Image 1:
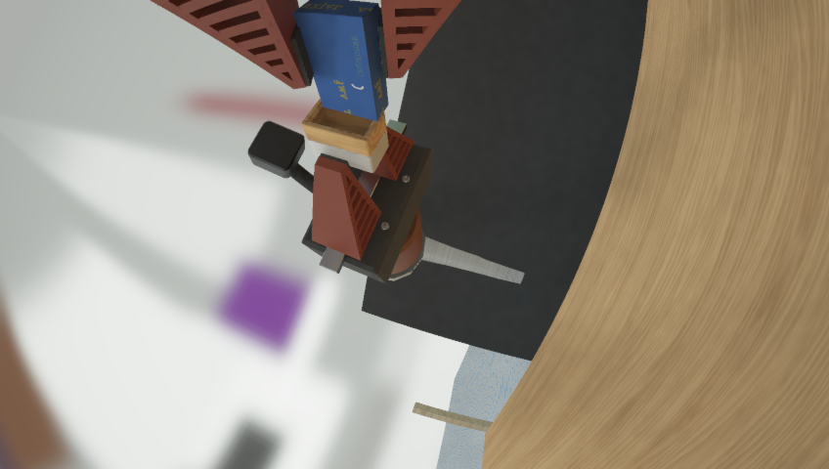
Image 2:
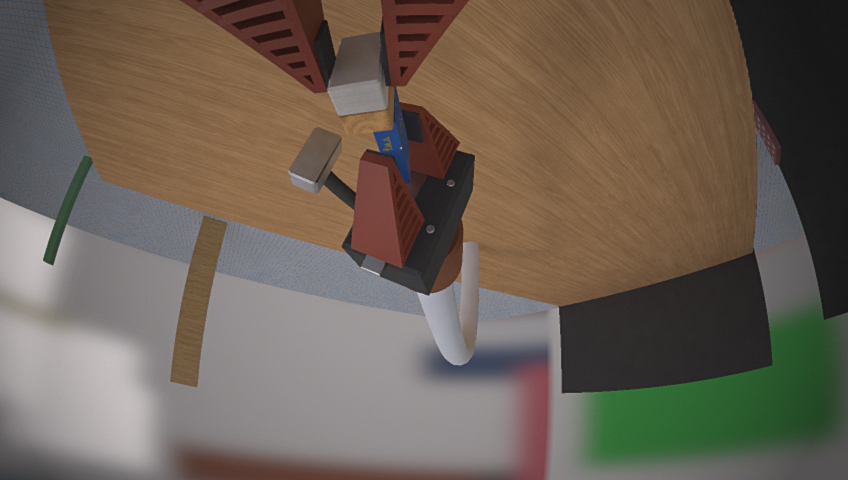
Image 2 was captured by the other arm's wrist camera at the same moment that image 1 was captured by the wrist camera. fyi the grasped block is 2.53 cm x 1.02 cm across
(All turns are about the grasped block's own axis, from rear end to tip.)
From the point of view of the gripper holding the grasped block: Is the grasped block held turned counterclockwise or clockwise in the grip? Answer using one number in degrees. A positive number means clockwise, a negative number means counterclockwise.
26
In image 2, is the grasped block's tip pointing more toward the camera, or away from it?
toward
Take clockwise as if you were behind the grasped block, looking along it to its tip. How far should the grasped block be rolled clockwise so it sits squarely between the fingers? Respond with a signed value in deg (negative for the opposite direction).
-26
